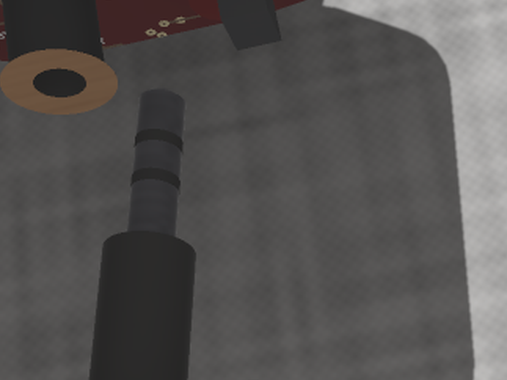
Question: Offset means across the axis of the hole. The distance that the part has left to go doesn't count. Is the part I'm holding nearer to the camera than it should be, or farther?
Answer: It's nearer than it should be.
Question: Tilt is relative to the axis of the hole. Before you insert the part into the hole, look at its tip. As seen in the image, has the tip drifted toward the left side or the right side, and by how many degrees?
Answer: The right side, 11 degrees
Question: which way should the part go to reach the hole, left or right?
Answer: left
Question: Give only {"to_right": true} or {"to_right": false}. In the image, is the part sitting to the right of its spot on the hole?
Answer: {"to_right": true}
